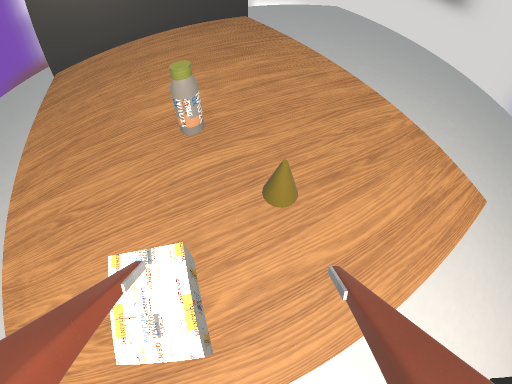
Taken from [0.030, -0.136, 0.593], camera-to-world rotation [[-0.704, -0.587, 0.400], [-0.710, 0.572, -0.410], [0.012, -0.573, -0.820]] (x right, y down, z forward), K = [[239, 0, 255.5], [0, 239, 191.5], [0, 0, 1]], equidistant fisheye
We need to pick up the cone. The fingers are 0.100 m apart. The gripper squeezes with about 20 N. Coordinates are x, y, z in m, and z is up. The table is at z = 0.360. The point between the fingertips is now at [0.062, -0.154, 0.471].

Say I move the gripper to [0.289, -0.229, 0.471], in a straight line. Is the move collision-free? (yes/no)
yes

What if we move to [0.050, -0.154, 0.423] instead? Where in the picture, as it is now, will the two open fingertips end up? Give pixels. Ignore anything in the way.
[180, 296] and [320, 298]

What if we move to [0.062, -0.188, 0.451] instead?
[198, 241] and [349, 241]

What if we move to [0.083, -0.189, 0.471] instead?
[173, 205] and [335, 207]

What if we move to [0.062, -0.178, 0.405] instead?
[201, 271] and [323, 271]

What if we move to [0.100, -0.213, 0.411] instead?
[203, 212] and [316, 213]

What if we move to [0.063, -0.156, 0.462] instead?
[153, 265] and [325, 269]

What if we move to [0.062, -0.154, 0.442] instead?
[162, 278] and [315, 282]
